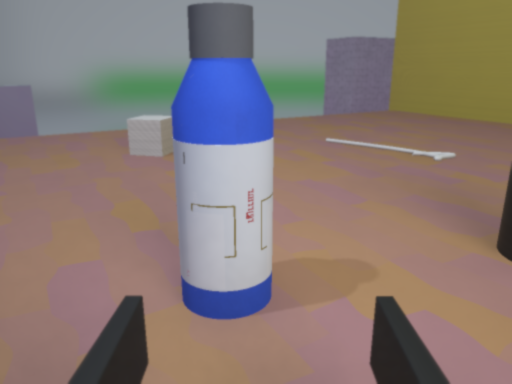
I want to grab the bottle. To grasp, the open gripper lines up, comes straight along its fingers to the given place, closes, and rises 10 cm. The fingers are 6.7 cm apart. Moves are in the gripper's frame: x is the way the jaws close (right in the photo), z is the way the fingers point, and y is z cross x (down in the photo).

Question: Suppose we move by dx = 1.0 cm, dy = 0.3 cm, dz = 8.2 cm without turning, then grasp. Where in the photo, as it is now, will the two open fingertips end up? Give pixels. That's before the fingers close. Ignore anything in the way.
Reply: (210, 234) and (348, 234)

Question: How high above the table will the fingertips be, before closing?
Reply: 3.6 cm

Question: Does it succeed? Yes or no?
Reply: No

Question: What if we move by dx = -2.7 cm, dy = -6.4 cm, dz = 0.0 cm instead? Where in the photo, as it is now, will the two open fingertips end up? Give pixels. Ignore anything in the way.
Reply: (18, 112) and (284, 112)

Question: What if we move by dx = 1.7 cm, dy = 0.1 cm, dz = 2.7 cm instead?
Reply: (214, 287) and (402, 287)
